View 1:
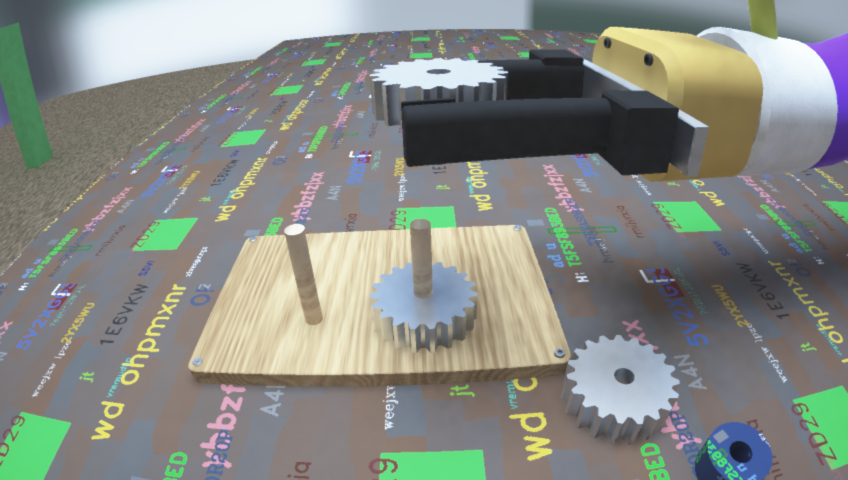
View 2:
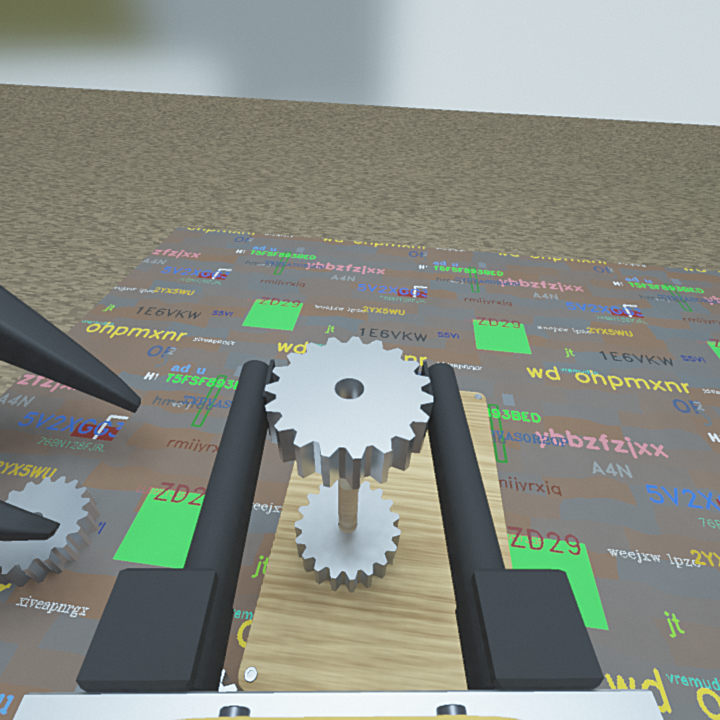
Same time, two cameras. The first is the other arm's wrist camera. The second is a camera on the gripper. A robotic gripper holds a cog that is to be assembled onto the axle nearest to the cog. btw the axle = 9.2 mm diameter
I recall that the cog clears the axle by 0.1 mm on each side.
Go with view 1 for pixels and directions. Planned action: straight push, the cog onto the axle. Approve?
No. Shift the cog 9.4 mm to the left and 1.0 mm nearer to the camera. Then push it straight on.
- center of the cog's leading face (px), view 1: (439, 109)
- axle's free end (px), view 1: (420, 223)
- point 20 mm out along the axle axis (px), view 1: (418, 182)
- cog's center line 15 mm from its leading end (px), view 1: (438, 72)
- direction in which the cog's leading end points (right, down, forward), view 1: [0.03, 0.84, 0.54]
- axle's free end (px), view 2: (348, 480)
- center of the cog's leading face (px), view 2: (348, 420)
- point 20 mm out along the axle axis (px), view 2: (349, 452)
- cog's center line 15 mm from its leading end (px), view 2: (349, 388)
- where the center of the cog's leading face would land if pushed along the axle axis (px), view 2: (347, 500)
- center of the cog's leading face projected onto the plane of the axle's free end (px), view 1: (441, 221)
